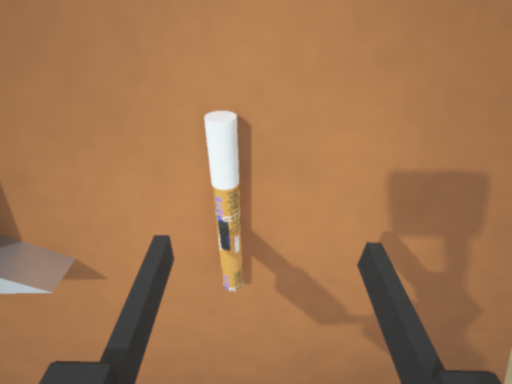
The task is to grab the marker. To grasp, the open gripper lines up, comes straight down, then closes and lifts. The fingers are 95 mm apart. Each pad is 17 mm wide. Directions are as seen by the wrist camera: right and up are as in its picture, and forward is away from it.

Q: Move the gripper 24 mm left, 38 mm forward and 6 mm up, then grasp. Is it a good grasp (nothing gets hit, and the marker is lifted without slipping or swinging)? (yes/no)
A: no

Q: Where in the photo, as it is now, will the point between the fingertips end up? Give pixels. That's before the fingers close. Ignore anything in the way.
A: [228, 227]
